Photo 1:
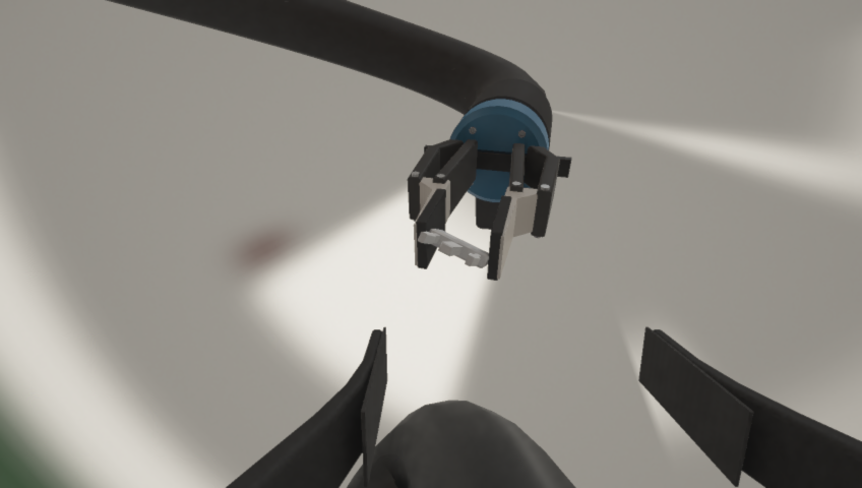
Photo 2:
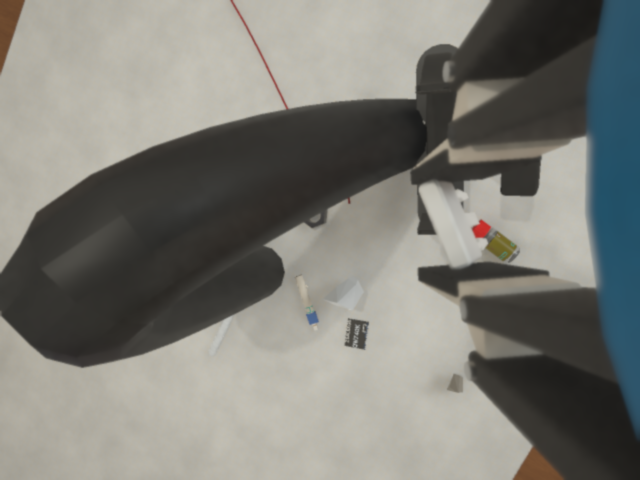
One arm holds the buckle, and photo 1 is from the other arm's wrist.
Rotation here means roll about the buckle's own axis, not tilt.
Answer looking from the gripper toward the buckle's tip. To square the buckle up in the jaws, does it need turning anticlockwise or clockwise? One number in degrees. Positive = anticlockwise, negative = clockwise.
-18
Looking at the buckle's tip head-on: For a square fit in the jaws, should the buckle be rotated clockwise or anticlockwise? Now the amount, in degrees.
18° anticlockwise
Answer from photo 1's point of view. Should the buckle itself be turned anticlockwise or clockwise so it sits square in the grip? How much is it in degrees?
18° anticlockwise
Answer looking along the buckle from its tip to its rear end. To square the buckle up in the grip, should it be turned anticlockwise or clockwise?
Anticlockwise
